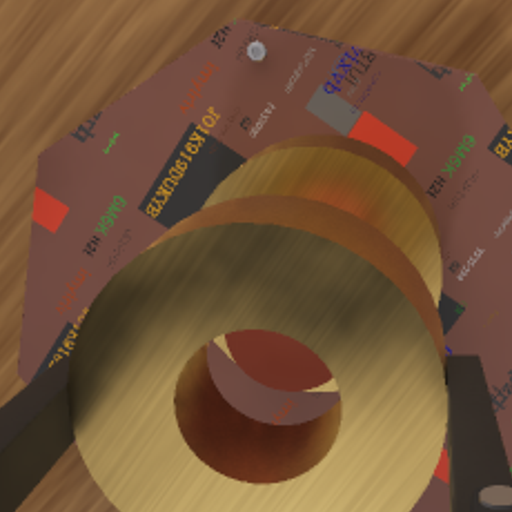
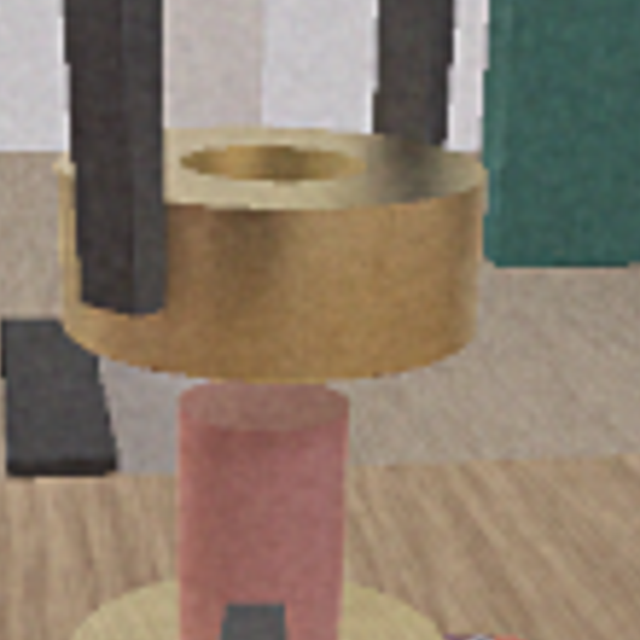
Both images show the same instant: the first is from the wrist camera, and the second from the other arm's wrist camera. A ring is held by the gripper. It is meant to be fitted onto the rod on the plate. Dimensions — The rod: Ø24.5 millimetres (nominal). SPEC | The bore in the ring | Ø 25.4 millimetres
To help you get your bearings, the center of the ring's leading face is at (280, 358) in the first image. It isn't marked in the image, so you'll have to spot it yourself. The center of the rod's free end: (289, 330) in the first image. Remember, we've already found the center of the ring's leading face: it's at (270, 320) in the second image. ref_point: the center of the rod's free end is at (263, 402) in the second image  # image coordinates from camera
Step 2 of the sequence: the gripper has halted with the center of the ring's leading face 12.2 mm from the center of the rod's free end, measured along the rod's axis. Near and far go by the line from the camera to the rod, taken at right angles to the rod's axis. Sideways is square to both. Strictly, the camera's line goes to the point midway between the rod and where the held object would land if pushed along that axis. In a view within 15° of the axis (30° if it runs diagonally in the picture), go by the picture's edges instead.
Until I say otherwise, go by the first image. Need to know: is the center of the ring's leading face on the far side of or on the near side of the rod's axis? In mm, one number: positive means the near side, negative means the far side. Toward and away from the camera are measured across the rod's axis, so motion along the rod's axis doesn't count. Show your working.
The first image: leading end at (280, 358), rod at (289, 330)
The second image: leading end at (270, 320), rod at (263, 402)
Let g be the gap along the axis, d the offset away from the first image's camera, and s the offset to the right in the first image
s ≈ 0.5 mm
In the first image it looks 5.1 mm out along the axis: 0.35 g + 0.94 d = 5.1
In the second image it looks 11.4 mm out along the axis: 0.95 g - 0.28 d + 0.15 s = 11.4
Solving: g = 12.2 mm, d = 0.9 mm
Answer: -0.9
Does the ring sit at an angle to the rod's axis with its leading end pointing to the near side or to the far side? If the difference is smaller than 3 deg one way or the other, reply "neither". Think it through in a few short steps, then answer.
If it were straight, the ring would be seen about 22° from end-on
It's seen about 22° from end-on
Its back end leans 22 - 22 = 0°
Answer: neither
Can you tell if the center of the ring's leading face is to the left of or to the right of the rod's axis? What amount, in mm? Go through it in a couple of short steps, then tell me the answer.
Leading end at (280, 358), rod at (289, 330)
Gap along the axis ≈ 12.2 mm
Pushed straight on, it lands at (290, 335)
Its miss has a component of 2.4 px right
Scale that way ≈ 5.43 px/mm
Offset = 2.4 / 5.43 = 0.4 mm
Answer: 0.4 mm right
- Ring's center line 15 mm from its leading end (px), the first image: (265, 391)
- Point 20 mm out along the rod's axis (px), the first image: (272, 369)
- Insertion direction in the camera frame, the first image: [0.00, -0.30, 0.95]
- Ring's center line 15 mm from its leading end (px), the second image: (272, 213)
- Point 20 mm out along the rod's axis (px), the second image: (265, 264)
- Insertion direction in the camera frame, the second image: [-0.03, 0.92, 0.38]
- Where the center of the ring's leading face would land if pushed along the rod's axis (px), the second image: (269, 403)
